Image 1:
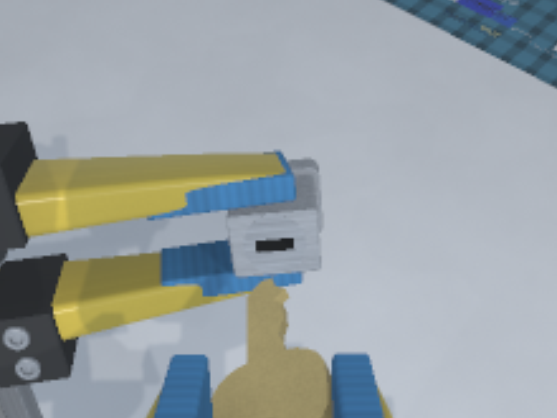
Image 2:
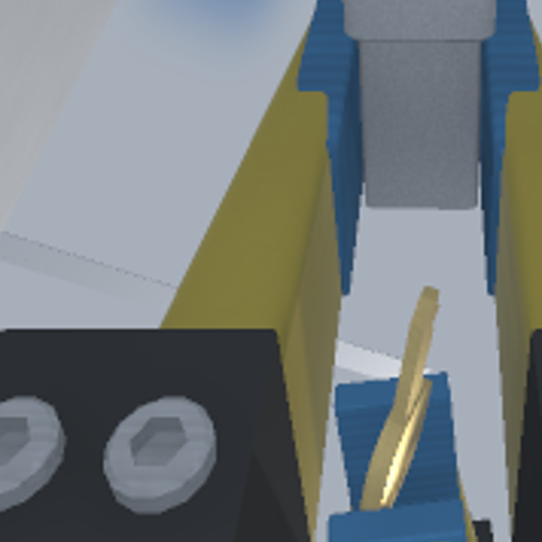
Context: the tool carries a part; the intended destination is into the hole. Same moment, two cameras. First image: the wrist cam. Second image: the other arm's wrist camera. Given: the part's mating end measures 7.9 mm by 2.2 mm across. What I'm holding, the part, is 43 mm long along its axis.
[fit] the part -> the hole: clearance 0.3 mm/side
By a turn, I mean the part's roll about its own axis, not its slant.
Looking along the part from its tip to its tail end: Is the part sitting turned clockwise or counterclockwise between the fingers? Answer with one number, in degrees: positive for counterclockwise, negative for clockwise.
-24
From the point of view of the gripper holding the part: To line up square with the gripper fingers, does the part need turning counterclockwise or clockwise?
clockwise
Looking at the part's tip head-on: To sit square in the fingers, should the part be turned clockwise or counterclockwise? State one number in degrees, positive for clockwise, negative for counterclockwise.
-24
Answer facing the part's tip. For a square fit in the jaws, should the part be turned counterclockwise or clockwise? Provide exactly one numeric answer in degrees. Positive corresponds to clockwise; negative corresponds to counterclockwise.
-24
